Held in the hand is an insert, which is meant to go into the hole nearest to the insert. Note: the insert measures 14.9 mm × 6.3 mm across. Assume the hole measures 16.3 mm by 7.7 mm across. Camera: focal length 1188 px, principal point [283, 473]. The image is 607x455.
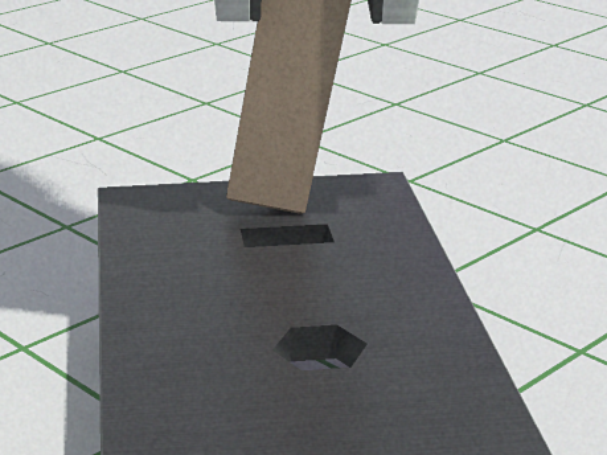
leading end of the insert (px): [265, 201]
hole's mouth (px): [286, 235]
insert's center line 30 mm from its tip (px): [297, 41]
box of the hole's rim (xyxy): [240, 223, 334, 247]
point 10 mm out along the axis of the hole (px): [286, 183]
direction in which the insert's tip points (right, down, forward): [-0.19, 0.80, 0.57]
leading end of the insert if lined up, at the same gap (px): [286, 227]
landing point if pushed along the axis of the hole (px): [265, 209]
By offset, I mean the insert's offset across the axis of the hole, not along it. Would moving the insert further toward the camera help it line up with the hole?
Yes
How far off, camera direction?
11.2 mm too far from the camera.
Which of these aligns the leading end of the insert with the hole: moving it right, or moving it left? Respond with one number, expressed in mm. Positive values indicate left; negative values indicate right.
-3.9
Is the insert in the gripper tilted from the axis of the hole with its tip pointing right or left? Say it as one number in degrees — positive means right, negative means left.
-11
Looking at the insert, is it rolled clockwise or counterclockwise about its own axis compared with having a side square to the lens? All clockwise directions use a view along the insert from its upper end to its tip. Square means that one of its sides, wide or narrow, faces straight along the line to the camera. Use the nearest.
counterclockwise
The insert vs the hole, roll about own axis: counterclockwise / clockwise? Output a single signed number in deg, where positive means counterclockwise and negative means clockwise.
-8
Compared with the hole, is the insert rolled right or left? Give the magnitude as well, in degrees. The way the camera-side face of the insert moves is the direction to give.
left, 8 degrees
